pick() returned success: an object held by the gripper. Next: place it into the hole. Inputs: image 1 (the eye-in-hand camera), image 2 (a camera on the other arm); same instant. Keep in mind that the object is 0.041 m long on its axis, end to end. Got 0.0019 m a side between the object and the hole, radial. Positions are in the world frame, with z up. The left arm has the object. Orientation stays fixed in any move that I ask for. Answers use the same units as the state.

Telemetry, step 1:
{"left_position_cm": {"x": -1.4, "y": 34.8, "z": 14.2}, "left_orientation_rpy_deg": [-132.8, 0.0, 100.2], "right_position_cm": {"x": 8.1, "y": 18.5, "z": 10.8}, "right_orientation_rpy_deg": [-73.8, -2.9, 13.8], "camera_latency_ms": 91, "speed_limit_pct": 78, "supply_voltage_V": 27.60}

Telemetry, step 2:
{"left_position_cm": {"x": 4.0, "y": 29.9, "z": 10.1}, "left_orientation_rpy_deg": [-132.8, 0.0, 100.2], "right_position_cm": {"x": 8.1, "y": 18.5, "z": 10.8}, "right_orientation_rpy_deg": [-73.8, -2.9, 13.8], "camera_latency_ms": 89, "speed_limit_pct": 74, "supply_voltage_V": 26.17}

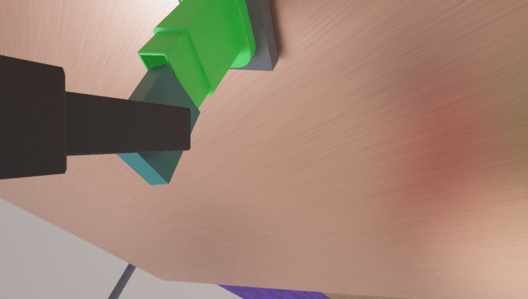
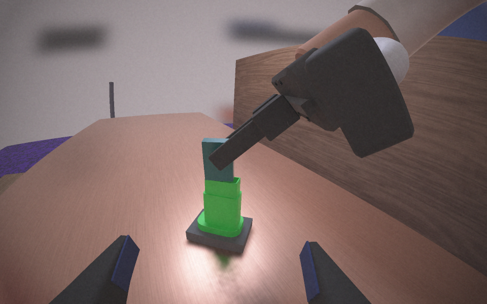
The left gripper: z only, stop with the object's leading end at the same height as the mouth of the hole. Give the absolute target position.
{"x": 4.0, "y": 29.9, "z": 9.9}
